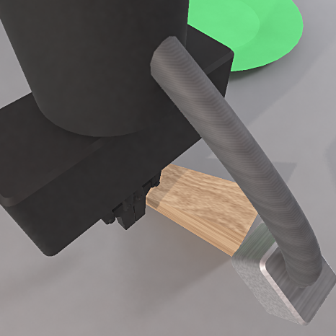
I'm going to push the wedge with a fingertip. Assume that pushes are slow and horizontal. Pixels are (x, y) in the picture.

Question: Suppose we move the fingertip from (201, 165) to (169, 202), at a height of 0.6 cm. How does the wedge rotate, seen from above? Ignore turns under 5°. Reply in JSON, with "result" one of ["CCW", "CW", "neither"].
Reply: {"result": "CCW"}
